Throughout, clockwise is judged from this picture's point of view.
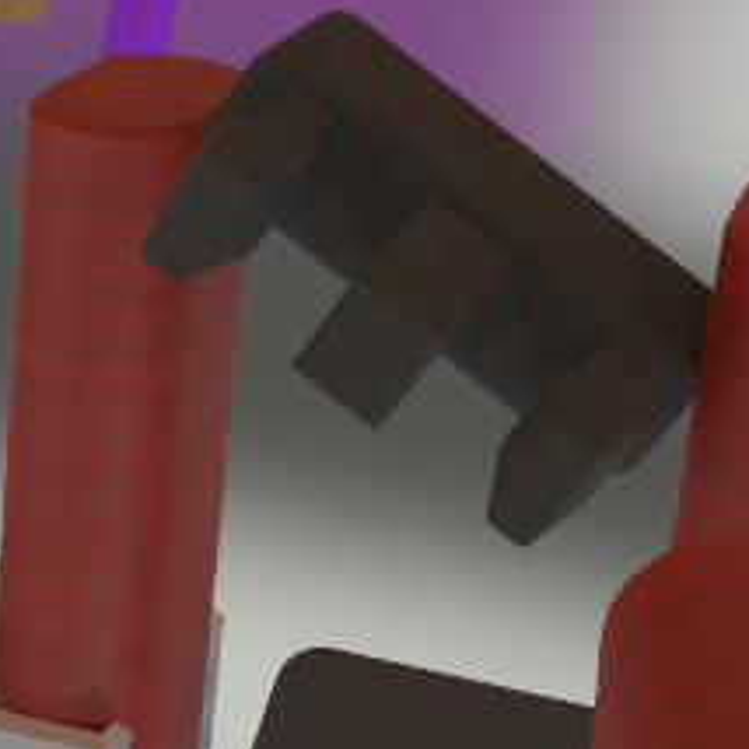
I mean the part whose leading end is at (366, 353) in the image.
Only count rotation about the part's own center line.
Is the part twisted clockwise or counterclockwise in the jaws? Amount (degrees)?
clockwise, 28 degrees
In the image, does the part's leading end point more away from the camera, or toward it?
toward
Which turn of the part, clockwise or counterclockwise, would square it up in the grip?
counterclockwise
